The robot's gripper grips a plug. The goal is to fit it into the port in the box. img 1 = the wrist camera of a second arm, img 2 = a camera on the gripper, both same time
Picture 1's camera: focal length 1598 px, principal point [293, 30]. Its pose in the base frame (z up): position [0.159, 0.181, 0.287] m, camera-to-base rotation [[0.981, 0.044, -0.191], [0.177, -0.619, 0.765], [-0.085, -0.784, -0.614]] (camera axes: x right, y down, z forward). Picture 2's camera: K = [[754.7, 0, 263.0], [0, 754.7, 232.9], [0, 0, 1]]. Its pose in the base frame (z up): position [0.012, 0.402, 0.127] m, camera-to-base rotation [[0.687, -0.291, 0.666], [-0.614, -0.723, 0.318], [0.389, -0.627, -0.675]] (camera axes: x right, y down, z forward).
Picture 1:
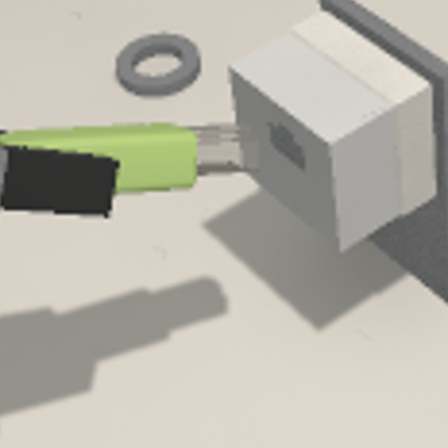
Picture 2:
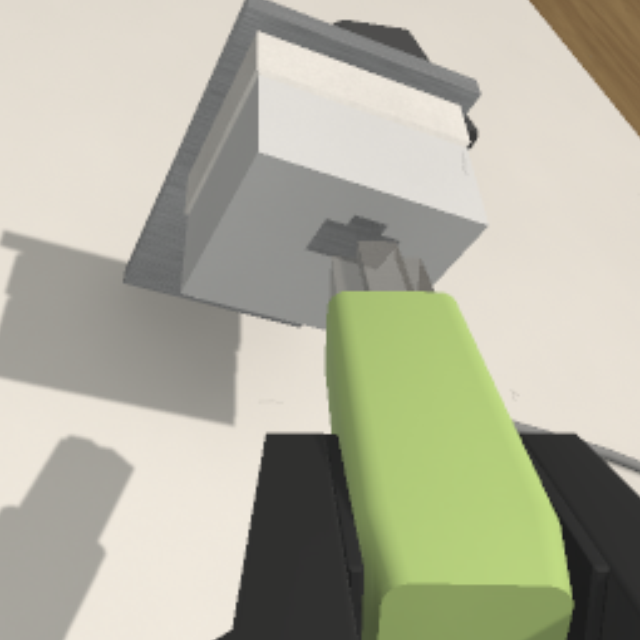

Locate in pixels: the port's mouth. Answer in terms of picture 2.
[352, 245]
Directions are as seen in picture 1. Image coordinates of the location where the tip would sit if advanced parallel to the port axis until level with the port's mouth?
[284, 128]
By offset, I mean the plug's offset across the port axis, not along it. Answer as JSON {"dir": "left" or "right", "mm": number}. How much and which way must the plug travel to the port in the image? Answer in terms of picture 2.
{"dir": "left", "mm": 2}
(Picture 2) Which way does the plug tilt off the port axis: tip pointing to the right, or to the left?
Left
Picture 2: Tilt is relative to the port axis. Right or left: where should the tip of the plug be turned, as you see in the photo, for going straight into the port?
right
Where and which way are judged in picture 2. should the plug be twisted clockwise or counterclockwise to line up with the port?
clockwise
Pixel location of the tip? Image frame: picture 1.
[245, 151]
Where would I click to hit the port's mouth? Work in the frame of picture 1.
[287, 146]
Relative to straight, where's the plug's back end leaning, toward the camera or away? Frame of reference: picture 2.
It's leaning toward the camera.
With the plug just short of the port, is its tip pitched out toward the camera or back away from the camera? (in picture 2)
Back away from the camera
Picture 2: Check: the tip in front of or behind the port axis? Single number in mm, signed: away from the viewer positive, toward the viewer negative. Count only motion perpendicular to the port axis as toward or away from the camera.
-4
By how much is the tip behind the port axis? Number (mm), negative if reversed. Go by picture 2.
-4
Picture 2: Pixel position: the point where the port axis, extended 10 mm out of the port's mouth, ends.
[358, 299]
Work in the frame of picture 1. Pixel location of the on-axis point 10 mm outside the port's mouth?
[250, 168]
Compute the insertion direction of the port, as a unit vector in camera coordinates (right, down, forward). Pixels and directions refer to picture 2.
[0.00, -0.73, 0.68]
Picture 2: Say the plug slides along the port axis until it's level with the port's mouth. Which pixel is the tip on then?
[366, 222]
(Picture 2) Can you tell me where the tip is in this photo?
[374, 279]
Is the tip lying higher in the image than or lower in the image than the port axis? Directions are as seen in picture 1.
Higher
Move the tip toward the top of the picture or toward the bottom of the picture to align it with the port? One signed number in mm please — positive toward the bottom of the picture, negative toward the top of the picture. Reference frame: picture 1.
4
